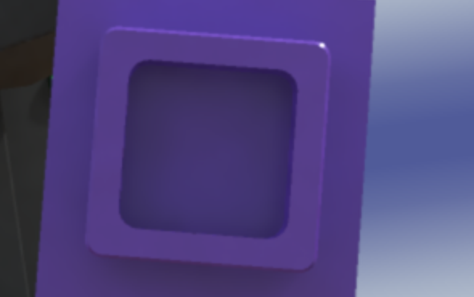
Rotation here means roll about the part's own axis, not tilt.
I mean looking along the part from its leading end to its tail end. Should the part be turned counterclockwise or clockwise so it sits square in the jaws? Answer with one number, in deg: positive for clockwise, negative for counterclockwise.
-13

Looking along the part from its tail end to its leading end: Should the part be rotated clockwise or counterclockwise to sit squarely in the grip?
Clockwise

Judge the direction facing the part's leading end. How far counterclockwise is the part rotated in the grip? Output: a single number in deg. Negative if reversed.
-13
